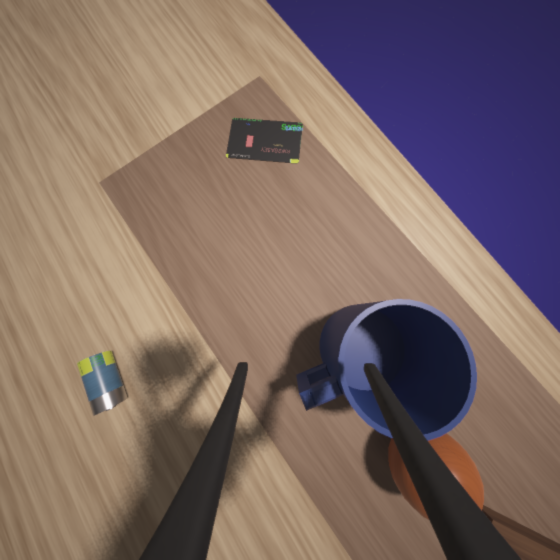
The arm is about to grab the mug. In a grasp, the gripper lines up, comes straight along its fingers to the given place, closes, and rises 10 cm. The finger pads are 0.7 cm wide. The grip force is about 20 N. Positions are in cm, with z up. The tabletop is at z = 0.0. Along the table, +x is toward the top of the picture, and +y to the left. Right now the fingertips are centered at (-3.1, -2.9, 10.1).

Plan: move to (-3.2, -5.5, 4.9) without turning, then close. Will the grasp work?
Yes.

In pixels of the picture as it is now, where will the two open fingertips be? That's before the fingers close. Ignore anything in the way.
(293, 350) and (373, 351)

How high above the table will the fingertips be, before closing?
4.9 cm

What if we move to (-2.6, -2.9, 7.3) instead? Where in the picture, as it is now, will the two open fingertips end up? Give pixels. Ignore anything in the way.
(255, 347) and (347, 347)

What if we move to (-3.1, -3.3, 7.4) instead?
(261, 355) and (354, 356)
